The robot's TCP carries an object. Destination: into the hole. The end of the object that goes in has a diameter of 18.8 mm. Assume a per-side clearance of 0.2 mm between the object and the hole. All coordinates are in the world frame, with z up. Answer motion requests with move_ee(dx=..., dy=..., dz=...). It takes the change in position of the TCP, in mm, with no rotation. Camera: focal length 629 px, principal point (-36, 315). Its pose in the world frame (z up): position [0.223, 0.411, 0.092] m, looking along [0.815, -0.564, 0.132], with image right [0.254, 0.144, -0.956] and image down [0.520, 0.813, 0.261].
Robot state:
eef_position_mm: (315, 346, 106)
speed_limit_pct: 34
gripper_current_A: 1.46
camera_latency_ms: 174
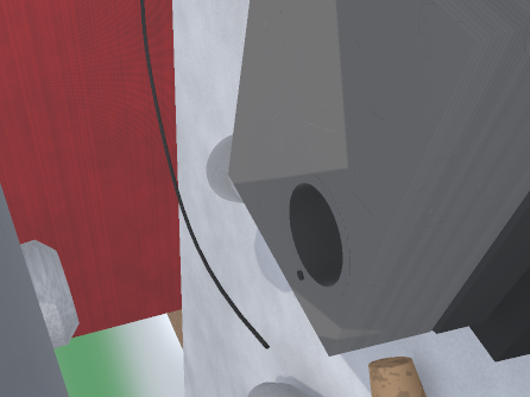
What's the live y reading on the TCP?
346
